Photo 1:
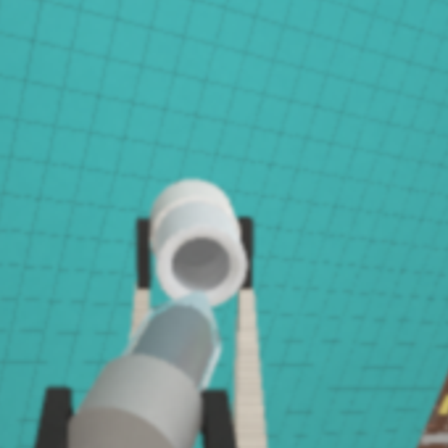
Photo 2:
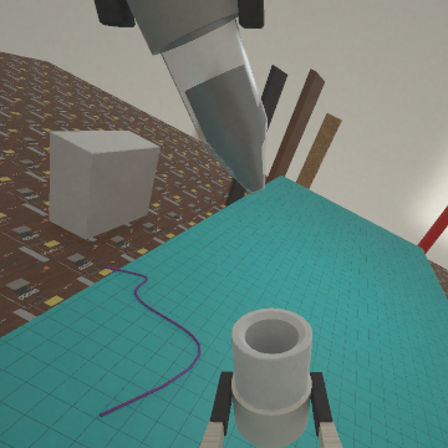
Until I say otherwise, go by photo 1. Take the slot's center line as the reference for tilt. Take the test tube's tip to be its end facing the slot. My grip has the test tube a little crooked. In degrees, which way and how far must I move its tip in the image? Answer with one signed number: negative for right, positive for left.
20.8°

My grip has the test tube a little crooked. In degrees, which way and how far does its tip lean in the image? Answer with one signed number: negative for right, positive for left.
-20.8°

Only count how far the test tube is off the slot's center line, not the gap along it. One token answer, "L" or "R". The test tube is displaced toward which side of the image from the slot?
L

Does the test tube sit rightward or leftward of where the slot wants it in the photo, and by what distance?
Leftward, 2 mm

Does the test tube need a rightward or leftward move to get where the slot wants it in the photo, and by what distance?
Rightward, 2 mm

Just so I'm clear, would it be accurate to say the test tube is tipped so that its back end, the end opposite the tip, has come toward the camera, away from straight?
No

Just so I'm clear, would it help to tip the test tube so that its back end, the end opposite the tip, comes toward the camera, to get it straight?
Yes

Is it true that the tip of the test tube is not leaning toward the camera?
No

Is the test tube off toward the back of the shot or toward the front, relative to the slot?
Toward the front

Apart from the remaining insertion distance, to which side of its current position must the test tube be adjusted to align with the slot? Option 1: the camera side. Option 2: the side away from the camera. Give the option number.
2

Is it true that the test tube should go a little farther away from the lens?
Yes
